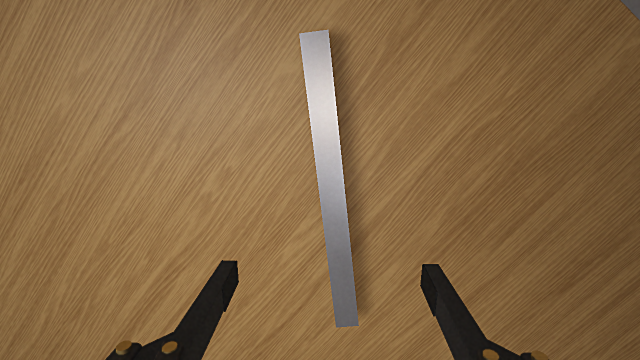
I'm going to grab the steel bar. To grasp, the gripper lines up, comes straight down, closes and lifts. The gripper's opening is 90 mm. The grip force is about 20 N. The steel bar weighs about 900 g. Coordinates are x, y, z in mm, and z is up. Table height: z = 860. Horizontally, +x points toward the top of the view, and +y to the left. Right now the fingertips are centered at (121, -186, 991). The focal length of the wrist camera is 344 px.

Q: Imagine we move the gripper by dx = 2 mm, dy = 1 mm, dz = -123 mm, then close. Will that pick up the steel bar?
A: Yes

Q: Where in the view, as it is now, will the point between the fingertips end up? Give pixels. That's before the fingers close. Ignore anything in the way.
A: (328, 189)

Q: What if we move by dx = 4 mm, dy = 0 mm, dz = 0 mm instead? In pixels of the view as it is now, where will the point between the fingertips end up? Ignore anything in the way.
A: (329, 265)

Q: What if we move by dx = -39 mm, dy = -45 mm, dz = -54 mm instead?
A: (396, 281)

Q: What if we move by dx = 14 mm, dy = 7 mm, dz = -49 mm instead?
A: (317, 209)
